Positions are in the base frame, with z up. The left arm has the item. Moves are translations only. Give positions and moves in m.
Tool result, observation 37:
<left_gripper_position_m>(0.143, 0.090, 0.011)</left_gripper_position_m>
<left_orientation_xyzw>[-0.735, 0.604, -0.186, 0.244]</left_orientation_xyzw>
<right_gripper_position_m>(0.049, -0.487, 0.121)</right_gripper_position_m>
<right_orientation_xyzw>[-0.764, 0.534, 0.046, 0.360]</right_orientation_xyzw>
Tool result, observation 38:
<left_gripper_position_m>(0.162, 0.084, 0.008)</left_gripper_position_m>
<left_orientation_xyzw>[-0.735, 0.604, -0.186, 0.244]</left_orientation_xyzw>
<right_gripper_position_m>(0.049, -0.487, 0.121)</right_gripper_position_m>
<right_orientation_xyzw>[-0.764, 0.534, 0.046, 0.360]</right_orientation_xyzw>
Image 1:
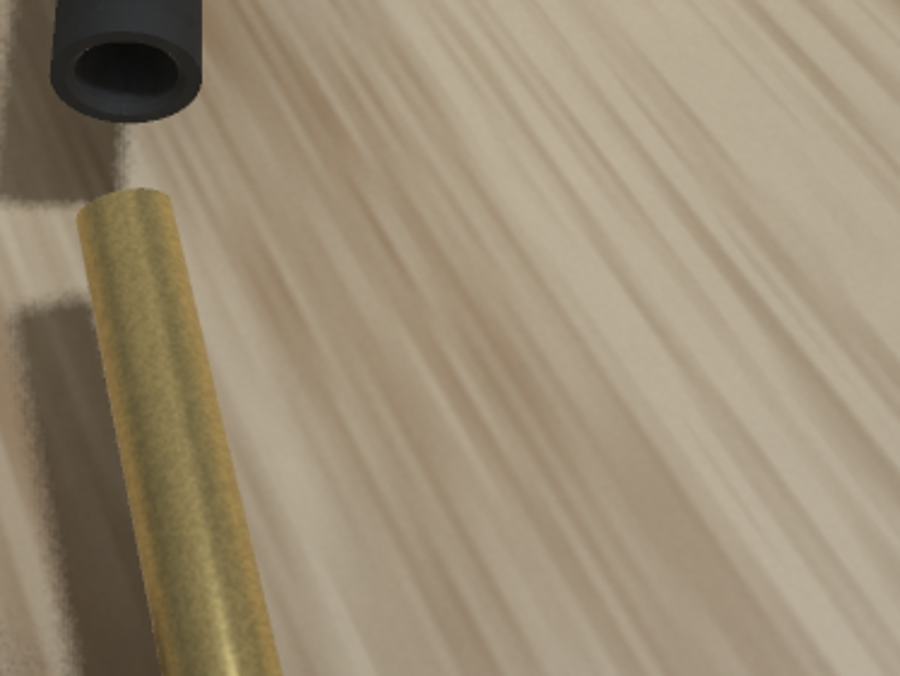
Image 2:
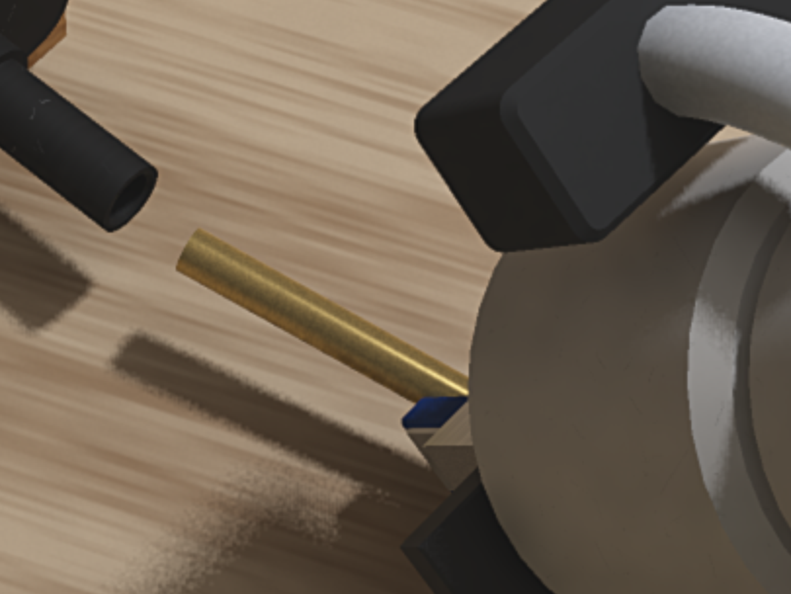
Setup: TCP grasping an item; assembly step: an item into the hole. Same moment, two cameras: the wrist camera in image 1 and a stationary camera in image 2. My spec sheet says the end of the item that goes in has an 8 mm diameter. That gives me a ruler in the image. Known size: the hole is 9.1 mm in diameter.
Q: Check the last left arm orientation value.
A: [-0.735, 0.604, -0.186, 0.244]
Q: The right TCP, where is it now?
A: (0.049, -0.487, 0.121)
